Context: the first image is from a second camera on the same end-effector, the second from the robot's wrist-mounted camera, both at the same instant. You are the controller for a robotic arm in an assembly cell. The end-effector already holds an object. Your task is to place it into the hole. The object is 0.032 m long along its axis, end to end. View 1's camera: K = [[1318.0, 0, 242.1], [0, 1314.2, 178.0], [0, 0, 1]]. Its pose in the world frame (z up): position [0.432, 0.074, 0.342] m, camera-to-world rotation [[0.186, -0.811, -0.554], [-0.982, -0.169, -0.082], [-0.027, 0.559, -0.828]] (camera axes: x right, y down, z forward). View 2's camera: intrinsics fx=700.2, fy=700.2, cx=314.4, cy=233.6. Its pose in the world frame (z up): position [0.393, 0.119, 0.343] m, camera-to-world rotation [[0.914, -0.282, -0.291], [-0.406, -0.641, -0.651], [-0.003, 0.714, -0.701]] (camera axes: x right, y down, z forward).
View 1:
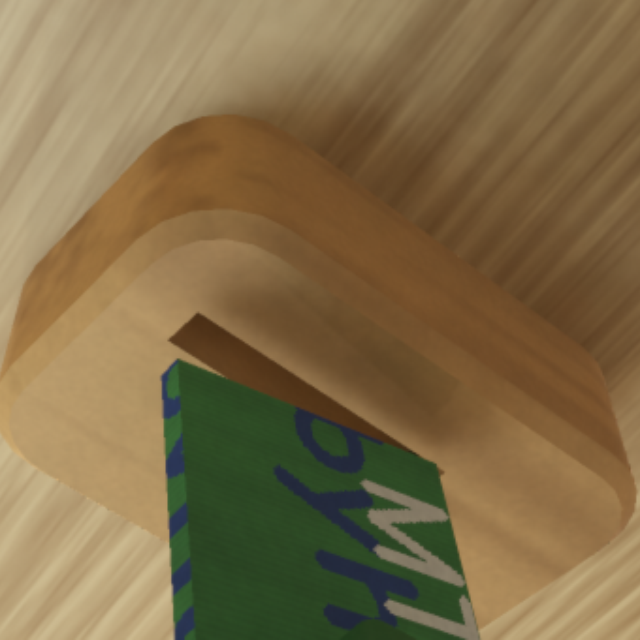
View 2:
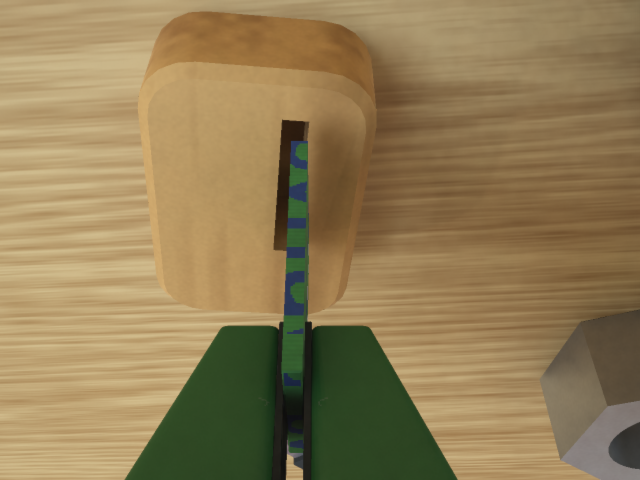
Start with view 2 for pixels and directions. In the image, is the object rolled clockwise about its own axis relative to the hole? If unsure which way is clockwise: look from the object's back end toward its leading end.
no

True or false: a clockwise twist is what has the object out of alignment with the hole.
False

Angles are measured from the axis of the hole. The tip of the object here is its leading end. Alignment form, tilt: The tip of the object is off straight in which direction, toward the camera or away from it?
The tip is off straight by 8° toward the camera.

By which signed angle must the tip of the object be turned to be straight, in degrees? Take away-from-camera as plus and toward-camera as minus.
+8°

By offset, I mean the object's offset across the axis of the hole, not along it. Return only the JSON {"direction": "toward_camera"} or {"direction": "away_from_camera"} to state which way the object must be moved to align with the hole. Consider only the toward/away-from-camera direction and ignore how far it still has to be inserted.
{"direction": "away_from_camera"}

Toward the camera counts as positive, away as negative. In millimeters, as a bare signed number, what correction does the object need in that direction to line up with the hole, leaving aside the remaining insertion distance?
-2

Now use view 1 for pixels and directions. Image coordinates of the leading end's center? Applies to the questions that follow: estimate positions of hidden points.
x=304, y=419

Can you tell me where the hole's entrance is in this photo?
x=311, y=408

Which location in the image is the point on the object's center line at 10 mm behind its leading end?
x=322, y=531

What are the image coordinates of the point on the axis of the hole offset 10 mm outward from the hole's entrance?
x=313, y=506

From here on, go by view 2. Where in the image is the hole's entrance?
x=289, y=191

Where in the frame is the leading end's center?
x=301, y=199

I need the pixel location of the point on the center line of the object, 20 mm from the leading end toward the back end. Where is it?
x=297, y=324

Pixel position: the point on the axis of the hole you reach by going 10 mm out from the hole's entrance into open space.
x=287, y=240

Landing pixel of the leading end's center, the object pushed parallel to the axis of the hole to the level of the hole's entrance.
x=301, y=181

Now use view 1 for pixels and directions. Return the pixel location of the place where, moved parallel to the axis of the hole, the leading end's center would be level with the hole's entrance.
x=304, y=383

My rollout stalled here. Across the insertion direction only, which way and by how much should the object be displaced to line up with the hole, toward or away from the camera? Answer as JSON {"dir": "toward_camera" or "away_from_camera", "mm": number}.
{"dir": "away_from_camera", "mm": 3}

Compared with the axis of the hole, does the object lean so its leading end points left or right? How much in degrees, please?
6° left

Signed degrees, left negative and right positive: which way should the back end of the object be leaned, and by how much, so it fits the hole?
-6°
